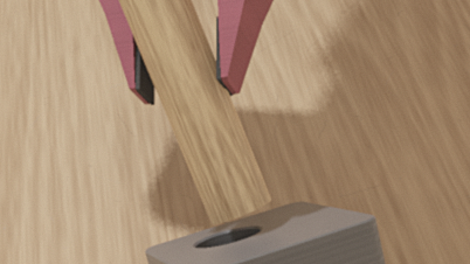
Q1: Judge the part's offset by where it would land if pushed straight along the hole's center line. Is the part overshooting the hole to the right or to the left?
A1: right
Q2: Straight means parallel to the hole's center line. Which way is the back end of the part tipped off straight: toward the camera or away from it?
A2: The back end is tipped away from the camera.
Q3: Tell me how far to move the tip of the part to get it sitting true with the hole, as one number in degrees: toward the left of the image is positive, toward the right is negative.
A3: 8.1°
